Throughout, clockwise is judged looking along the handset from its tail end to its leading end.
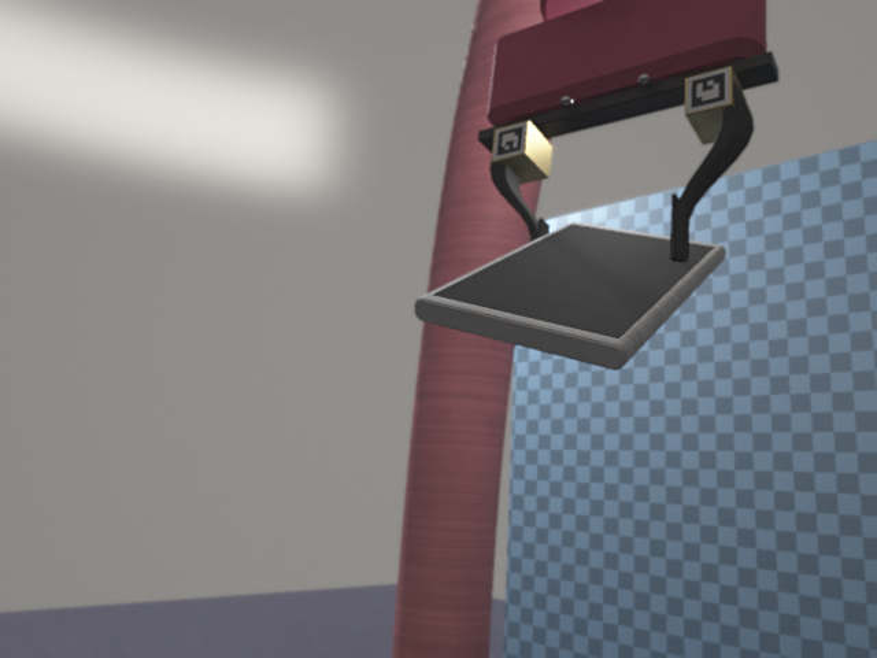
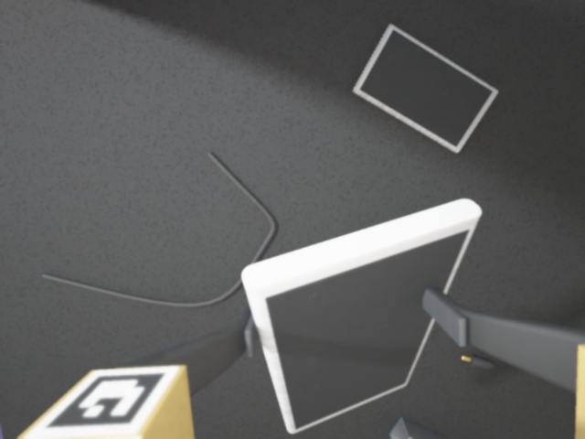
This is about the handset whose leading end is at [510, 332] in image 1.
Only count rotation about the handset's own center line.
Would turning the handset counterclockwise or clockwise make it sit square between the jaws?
clockwise

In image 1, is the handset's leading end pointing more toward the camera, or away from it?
toward
